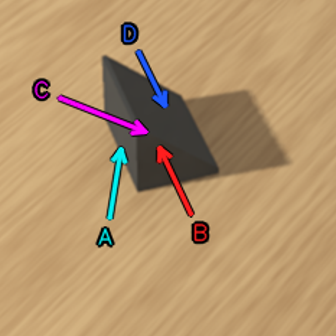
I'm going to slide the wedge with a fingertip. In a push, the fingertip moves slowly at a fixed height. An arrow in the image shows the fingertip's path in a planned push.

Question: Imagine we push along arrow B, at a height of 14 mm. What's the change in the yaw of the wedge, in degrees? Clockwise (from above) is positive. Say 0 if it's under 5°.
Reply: 0
